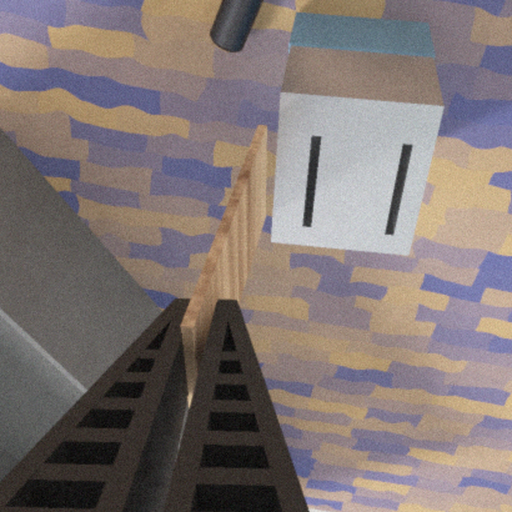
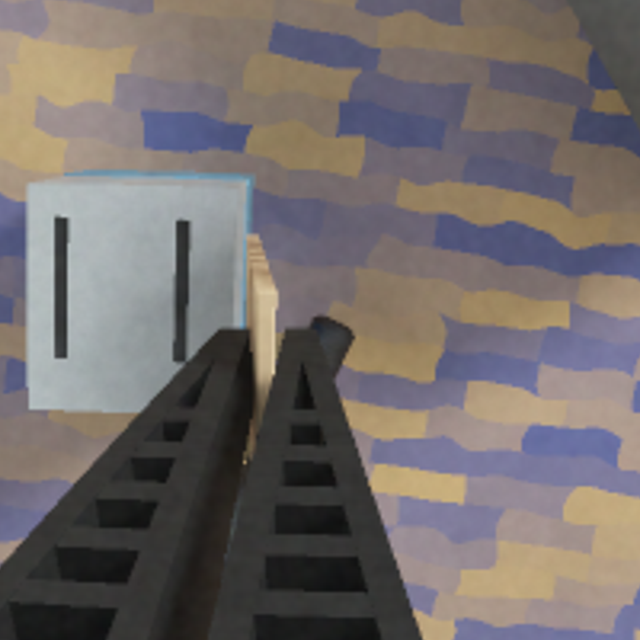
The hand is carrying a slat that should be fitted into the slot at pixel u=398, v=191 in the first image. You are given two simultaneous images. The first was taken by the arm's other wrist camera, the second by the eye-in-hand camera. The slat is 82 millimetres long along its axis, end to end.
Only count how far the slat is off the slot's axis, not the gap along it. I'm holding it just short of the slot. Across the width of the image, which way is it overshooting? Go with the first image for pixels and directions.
To the left.

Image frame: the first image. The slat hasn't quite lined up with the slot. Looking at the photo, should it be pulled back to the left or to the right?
It should be pulled back to the right.

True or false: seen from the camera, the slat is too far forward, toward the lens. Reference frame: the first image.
True

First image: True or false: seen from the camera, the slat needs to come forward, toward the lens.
False

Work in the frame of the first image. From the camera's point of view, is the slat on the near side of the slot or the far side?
The near side.

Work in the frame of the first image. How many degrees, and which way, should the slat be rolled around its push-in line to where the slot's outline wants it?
2° clockwise.

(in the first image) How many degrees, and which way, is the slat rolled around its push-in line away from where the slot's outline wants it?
2° counterclockwise.

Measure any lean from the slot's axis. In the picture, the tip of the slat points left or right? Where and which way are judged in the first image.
right
